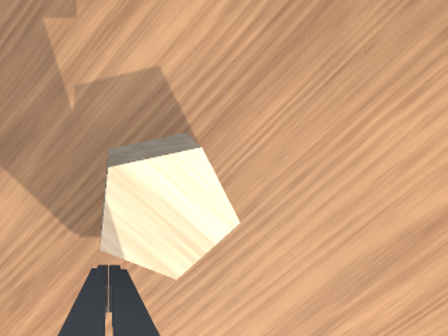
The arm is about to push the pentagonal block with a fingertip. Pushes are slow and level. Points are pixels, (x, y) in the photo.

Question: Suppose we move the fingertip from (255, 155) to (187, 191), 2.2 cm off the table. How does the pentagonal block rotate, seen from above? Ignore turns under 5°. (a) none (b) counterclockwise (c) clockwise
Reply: a
